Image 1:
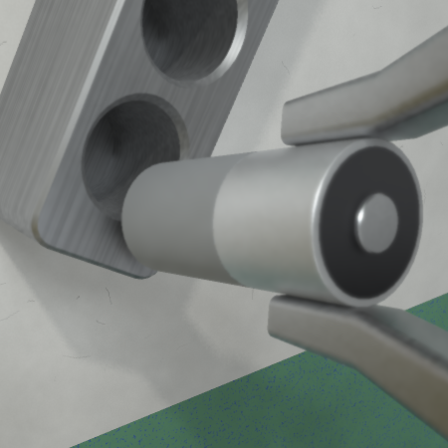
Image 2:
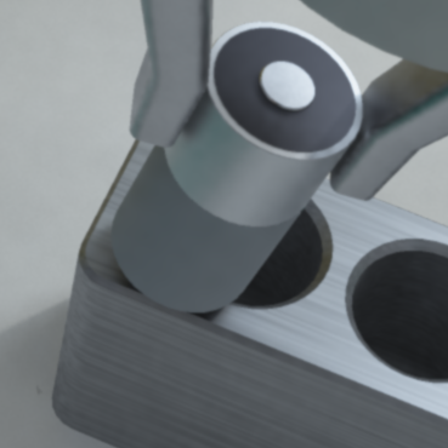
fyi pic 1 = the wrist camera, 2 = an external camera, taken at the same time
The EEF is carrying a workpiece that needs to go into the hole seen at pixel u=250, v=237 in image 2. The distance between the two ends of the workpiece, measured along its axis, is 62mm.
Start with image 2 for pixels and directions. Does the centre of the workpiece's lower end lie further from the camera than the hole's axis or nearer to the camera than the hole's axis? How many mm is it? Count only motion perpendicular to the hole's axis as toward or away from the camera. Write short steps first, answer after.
Image 2: leading end at (181, 247), hole at (250, 237)
Image 1: leading end at (166, 217), hole at (137, 159)
Let g be the gap along the axis, d the offset away from image 2's camera, and s the offset to the right in image 2
s ≈ -14.2 mm
In image 2 it looks -6.8 mm out along the axis: 0.58 g + 0.81 d + 0.02 s = -6.8
In image 1 it looks 12.3 mm out along the axis: 0.57 g - 0.82 d + 0.08 s = 12.3
Solving: g = 5.9 mm, d = -12.3 mm
=> 12.3 mm nearer
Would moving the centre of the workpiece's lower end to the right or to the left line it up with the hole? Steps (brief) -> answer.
Leading end at (181, 247), hole at (250, 237)
Gap along the axis ≈ 6.0 mm
Pushed straight in, it lands at (177, 262)
Its miss has a component of 63.0 px to the left
Scale that way ≈ 4.45 px/mm
Offset = 63.0 / 4.45 = 14.2 mm
=> Right
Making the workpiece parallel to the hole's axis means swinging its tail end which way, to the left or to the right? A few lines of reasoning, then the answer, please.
Leading end at (181, 247)
50 mm back along its center line: (264, 120)
If it were straight, that would be at (219, 109)
The difference has a component of 47.1 px to the right
At about 5.05 px/mm, that's 47.1 / 5.05 = 9.3 mm
Its tail end leans asin(9.3 / 50) = 11° that way, so its leading end points to the left
=> Left
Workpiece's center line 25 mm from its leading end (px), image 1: (229, 219)
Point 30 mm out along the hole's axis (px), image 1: (207, 172)
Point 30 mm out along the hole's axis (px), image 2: (276, 159)
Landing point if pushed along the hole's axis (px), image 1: (154, 213)
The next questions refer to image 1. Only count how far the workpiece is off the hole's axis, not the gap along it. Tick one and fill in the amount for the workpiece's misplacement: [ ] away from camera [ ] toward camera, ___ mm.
Away from camera, 12.0 mm
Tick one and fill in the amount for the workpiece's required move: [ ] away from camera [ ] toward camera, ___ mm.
Toward camera, 12.0 mm
